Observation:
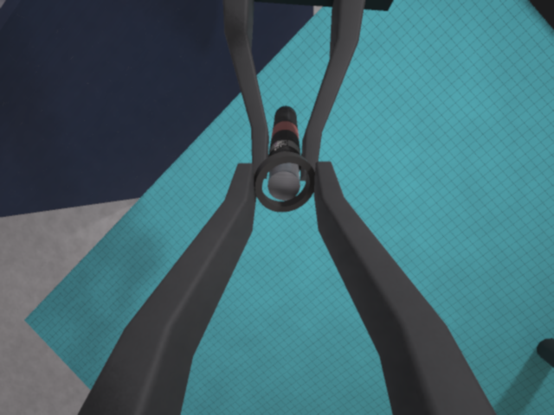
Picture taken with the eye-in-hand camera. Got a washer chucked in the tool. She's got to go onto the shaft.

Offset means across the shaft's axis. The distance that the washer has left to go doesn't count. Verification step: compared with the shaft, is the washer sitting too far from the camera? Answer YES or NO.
NO

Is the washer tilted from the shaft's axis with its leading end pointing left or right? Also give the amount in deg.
14.1° left
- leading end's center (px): [283, 180]
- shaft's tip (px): [283, 186]
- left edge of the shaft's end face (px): [267, 186]
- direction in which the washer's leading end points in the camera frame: [-0.23, -0.54, 0.81]
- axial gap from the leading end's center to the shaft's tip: 3.6 mm
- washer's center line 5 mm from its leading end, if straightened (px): [283, 185]
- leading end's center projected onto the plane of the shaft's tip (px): [283, 177]
